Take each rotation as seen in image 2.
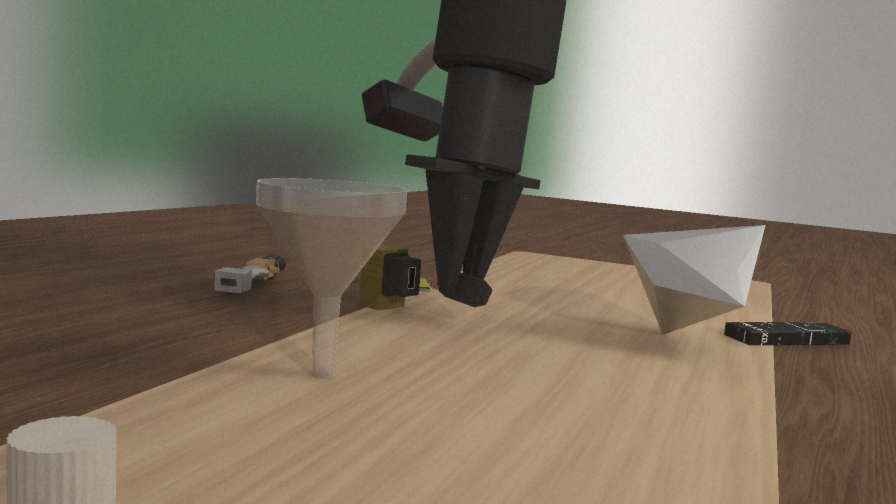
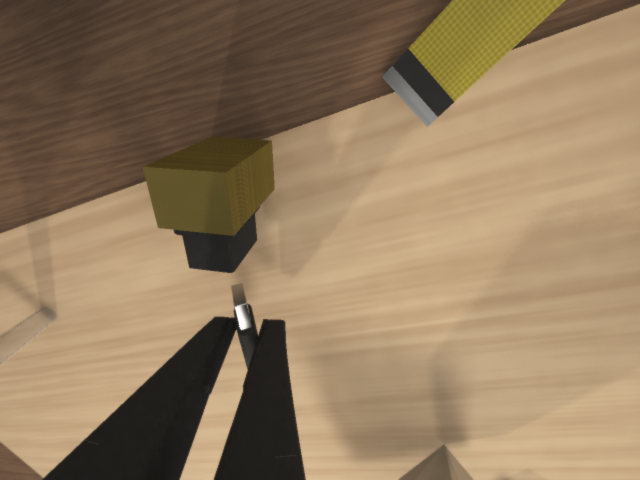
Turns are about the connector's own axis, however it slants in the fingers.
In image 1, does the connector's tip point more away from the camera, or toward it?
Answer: away

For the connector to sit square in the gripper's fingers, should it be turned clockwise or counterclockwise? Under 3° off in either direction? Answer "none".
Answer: clockwise

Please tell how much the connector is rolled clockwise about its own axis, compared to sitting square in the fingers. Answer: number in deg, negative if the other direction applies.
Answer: -22
